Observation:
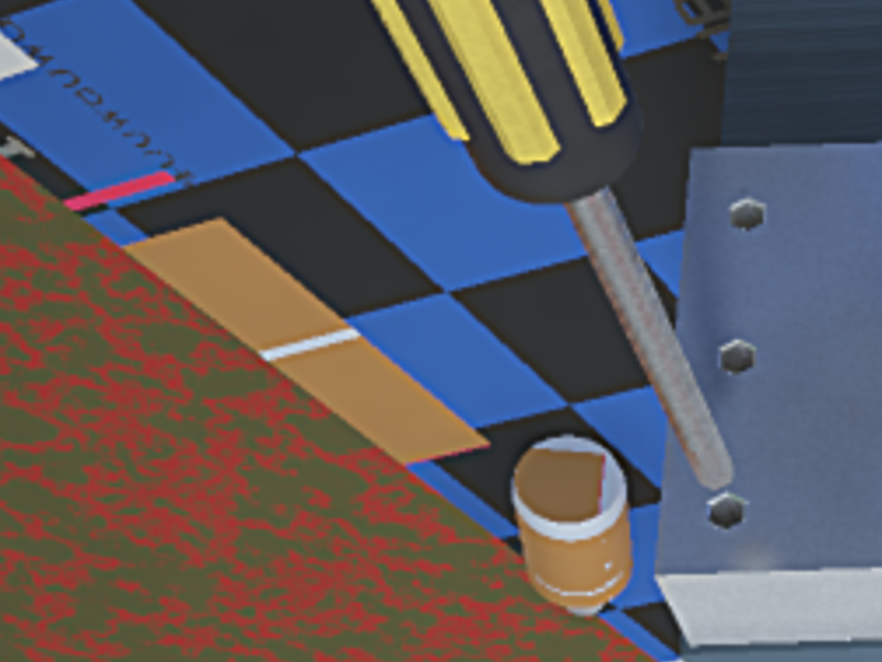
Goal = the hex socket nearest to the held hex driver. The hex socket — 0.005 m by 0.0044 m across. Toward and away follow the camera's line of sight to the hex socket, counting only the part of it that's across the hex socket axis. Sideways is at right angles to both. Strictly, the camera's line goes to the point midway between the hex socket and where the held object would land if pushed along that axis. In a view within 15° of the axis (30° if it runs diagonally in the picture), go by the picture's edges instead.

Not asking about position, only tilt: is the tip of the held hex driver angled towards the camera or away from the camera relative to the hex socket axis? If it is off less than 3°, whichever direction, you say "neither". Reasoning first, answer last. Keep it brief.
If it were straight, the held hex driver would be seen about 35° from end-on
It's seen about 31° from end-on
Its tail end leans 35 - 31 = 4° towards the camera, so its tip points away from the camera
So: Away

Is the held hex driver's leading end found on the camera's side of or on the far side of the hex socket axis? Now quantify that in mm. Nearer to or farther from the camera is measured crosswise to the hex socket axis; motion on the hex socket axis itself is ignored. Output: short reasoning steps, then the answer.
Tip at x=716, y=475, hex socket at x=726, y=511
Gap along the axis ≈ 9.4 mm
Pushed straight in, it lands at x=733, y=515
Its miss has a component of 6.4 px towards the camera
Scale that way ≈ 6.62 px/mm
Offset = 6.4 / 6.62 = 1.0 mm
So: Camera's side, 1.0 mm

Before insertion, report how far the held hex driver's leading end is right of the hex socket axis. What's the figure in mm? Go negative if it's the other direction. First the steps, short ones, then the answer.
Tip at x=716, y=475, hex socket at x=726, y=511
Gap along the axis ≈ 9.4 mm
Pushed straight in, it lands at x=733, y=515
Its miss has a component of 5.4 px right
Scale that way ≈ 7.92 px/mm
Offset = 5.4 / 7.92 = 0.7 mm
So: 0.7

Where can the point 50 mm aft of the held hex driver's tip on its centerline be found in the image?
x=601, y=229
